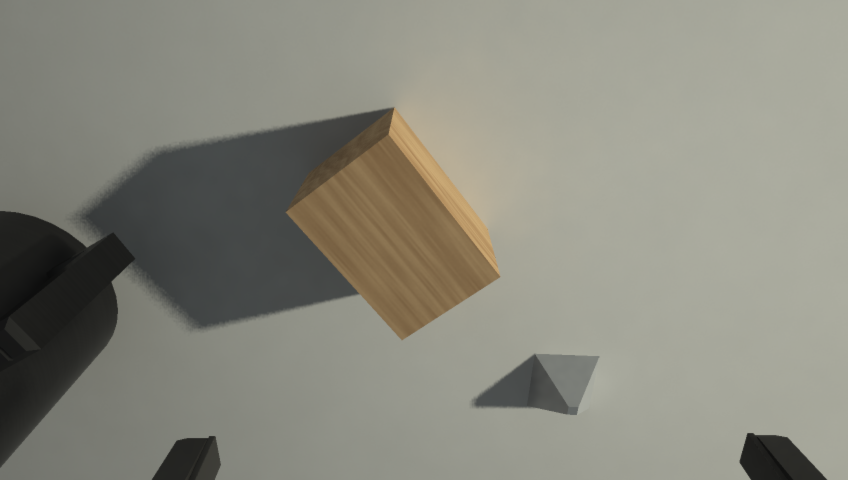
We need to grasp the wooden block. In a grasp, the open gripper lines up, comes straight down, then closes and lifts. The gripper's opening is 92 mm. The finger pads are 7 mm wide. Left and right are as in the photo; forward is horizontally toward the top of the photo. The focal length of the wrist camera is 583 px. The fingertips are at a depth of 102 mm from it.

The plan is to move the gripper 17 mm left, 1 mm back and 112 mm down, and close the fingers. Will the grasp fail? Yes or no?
No
